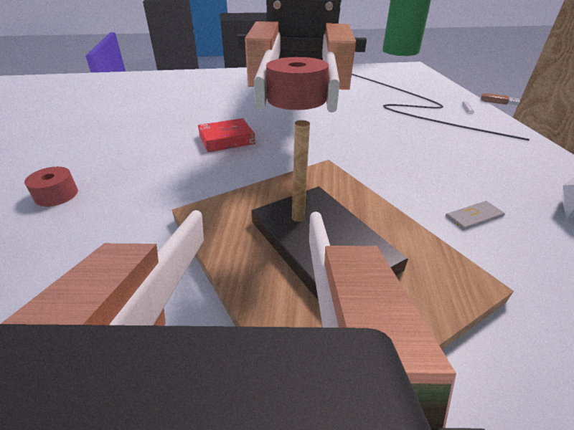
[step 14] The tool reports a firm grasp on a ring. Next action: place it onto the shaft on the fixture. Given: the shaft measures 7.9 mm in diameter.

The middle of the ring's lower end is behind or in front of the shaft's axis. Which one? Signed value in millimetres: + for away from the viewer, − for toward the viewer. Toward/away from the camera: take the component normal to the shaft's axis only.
4.4

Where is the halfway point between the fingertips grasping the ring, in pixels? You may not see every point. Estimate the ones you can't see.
(296, 95)

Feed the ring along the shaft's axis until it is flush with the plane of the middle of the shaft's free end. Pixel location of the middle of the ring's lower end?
(296, 119)

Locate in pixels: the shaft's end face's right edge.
(310, 123)

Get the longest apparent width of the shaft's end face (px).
16

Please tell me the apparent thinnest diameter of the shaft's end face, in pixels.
6

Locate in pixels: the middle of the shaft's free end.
(302, 123)

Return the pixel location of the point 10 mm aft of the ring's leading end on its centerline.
(297, 79)
